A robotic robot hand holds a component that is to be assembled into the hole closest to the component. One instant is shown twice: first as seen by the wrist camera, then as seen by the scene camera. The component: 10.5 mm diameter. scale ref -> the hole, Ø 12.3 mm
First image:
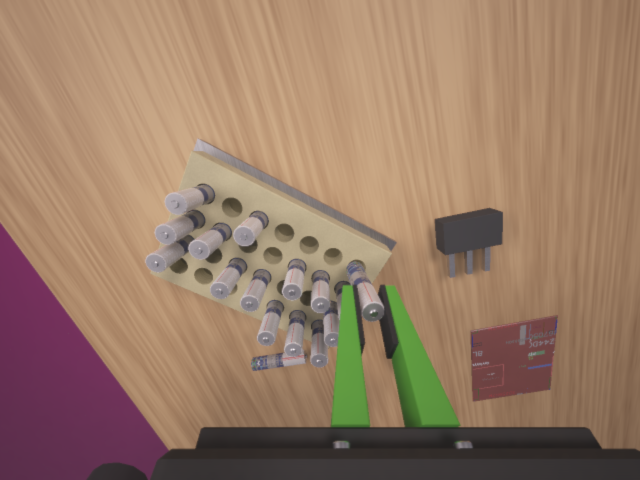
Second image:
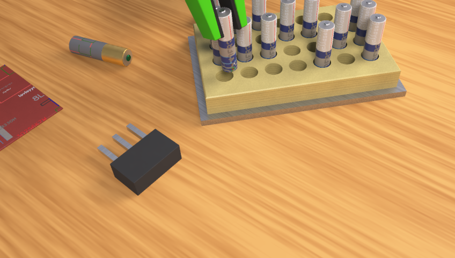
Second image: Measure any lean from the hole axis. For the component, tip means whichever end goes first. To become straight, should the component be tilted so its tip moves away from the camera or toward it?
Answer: It should be tilted so its tip moves toward the camera.

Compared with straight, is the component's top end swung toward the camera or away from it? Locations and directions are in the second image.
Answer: The top end is swung toward the camera.

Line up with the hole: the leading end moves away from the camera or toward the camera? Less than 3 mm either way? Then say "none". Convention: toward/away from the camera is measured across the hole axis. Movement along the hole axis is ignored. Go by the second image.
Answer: none

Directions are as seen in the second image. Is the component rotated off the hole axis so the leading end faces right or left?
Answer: right
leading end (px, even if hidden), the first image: (354, 269)
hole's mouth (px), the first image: (356, 268)
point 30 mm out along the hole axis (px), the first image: (364, 292)
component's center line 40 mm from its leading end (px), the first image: (371, 307)
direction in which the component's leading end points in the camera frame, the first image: [-0.06, -0.32, 0.94]
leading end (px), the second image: (229, 67)
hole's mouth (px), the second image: (224, 75)
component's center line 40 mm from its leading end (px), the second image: (223, 17)
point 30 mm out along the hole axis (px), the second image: (221, 39)
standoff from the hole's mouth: 8 mm
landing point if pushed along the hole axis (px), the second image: (230, 76)
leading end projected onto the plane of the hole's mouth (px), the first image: (352, 263)

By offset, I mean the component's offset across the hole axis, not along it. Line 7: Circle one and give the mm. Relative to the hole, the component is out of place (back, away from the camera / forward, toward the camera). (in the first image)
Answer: Forward, toward the camera, 4 mm
